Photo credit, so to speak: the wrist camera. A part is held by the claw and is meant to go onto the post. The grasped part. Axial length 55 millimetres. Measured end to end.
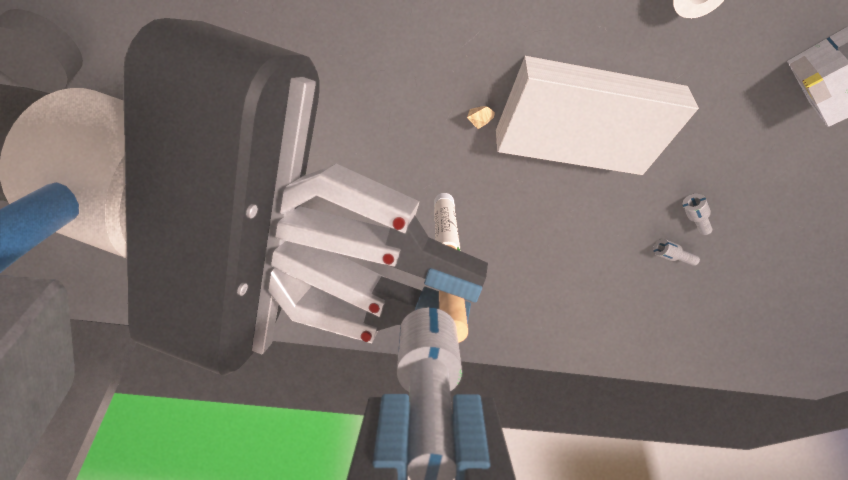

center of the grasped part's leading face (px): [428, 331]
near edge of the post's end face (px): [453, 320]
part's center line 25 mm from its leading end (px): [429, 382]
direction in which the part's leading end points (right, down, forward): [-0.01, -0.42, 0.91]
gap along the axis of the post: 0.4 mm
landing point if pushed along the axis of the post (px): [428, 330]
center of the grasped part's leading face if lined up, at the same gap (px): [454, 332]

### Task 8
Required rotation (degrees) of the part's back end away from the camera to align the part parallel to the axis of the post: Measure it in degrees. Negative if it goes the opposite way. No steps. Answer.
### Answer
0

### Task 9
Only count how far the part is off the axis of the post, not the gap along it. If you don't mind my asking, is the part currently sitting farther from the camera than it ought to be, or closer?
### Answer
closer

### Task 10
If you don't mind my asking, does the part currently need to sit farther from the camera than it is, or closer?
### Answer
farther
